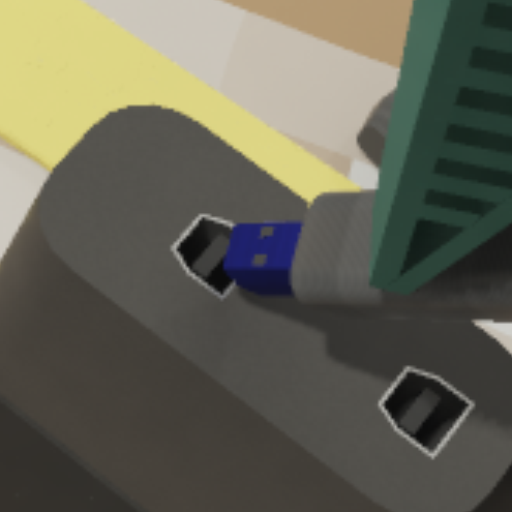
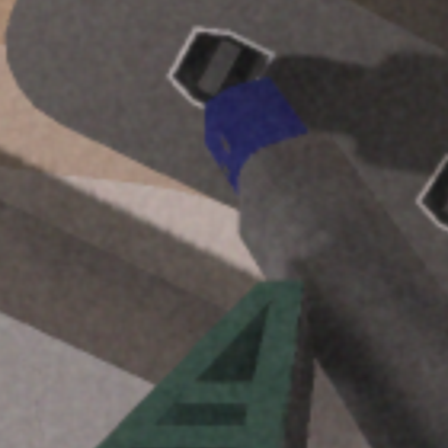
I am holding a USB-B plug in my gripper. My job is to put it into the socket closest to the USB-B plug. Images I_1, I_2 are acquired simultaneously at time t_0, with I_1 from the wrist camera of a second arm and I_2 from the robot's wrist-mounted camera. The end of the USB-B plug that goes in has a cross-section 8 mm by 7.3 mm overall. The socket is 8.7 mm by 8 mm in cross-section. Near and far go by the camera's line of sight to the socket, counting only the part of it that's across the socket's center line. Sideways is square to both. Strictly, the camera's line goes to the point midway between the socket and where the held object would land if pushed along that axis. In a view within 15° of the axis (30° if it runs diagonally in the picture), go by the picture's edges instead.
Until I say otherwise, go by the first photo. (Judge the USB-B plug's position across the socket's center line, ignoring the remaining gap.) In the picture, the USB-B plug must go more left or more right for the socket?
More left

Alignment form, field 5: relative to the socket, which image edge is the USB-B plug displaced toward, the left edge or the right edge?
Right edge

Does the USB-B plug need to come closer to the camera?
No.

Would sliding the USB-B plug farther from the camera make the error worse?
No

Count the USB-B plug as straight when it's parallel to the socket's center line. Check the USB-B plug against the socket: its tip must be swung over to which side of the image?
Right

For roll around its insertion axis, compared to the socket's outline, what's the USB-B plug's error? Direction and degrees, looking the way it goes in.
Counterclockwise 30°

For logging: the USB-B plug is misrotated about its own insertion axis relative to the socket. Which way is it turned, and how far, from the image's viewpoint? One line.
counterclockwise 30 degrees

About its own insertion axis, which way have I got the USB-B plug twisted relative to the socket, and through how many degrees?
Counterclockwise, through 30 degrees.
